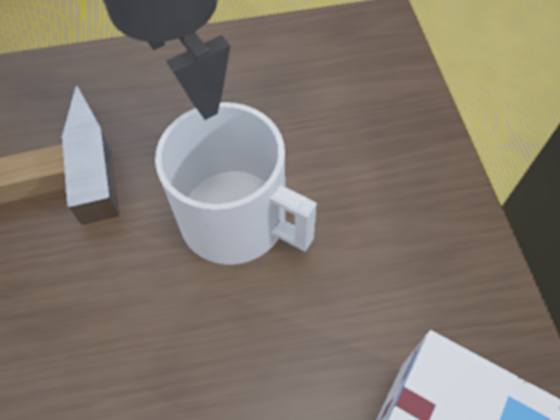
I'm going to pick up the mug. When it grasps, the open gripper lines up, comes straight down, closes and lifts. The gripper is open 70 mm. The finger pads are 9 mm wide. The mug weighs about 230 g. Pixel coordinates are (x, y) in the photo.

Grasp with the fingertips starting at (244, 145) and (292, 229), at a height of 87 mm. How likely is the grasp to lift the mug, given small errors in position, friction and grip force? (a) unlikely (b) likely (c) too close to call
c
